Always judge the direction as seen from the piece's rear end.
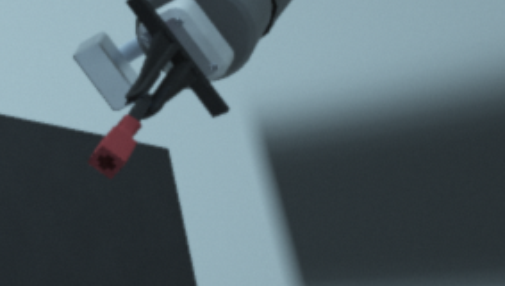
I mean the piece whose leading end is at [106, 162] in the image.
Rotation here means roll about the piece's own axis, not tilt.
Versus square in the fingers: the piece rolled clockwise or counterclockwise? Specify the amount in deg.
22° clockwise
